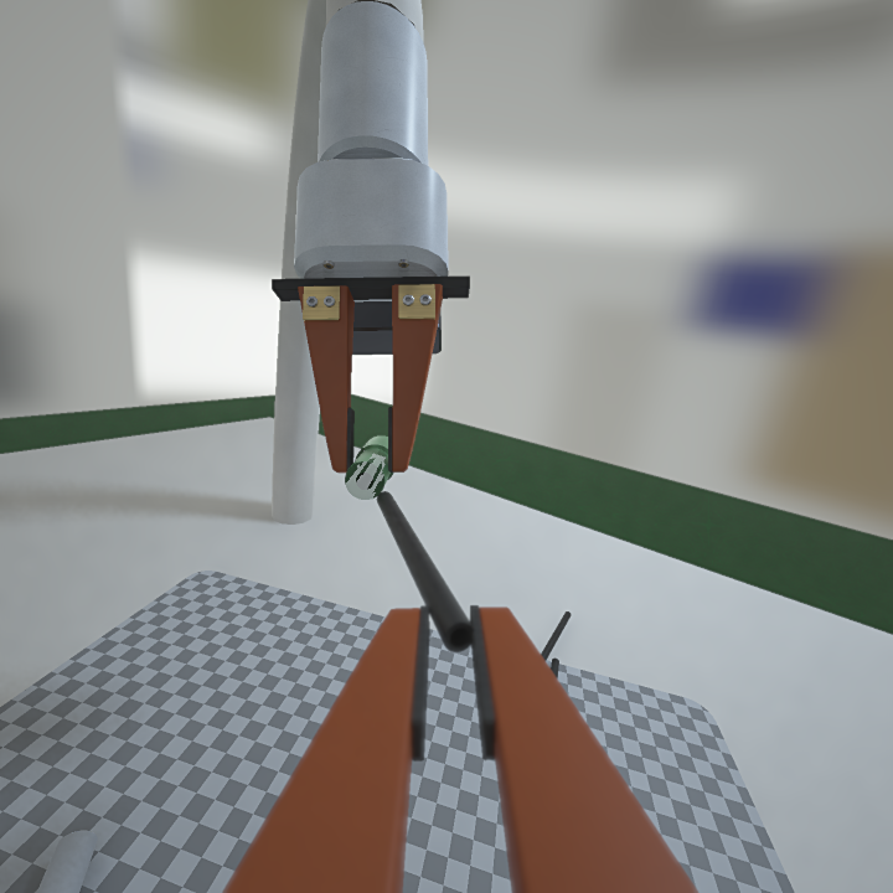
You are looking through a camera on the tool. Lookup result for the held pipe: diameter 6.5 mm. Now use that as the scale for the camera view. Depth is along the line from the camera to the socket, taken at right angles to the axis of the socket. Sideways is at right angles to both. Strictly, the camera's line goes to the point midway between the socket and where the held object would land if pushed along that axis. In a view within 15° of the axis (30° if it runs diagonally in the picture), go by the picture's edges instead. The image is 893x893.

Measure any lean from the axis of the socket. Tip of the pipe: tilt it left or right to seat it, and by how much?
Right by 13°
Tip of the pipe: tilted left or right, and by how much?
Left by 13°
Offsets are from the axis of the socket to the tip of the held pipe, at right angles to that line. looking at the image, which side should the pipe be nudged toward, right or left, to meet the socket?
left
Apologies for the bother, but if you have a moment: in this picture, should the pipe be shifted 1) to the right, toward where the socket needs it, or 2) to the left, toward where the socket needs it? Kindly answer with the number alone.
2
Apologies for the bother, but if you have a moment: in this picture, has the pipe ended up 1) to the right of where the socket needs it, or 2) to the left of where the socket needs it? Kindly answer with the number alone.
1
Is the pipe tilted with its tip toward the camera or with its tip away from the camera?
It's tilted 10° with its tip away from the camera.
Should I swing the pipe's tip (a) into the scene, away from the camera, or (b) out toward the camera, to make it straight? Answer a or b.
b
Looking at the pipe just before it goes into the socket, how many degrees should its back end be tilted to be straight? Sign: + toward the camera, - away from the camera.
-10°
